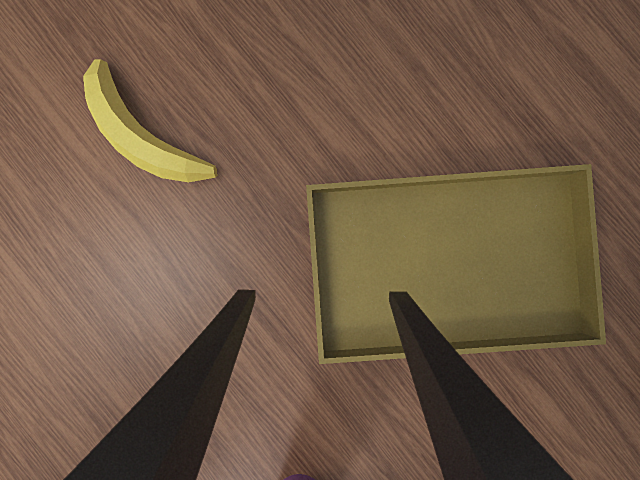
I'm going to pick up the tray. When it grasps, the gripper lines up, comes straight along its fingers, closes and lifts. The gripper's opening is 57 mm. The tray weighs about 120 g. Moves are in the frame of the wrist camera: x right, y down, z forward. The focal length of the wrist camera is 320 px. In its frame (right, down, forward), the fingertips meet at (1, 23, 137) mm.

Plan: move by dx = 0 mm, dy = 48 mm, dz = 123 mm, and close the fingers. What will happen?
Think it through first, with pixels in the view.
Open fingertips: (285, 327) and (356, 328)
Their height above the table: 5 mm
Way in: clear.
The fingers overlap it by 17 mm from their tips.
Width at the pads: 4 mm
Once gripped, the pads press on it head-on.
Weight: about 120 g
Center of mass: (447, 262)
The pads can hold that.
Answer: It's held firmly, and lifts cleanly.

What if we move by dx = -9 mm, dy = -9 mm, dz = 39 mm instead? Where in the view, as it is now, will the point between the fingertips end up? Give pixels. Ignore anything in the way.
(304, 266)

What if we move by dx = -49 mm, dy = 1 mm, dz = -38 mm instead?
(165, 317)

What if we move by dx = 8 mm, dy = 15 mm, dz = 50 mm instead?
(335, 305)

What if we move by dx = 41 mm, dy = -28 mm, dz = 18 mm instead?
(406, 230)

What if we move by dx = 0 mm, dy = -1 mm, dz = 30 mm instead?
(321, 281)

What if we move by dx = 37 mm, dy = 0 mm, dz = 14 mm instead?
(400, 289)

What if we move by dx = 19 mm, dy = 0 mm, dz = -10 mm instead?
(371, 298)

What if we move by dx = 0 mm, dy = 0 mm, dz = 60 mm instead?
(321, 277)
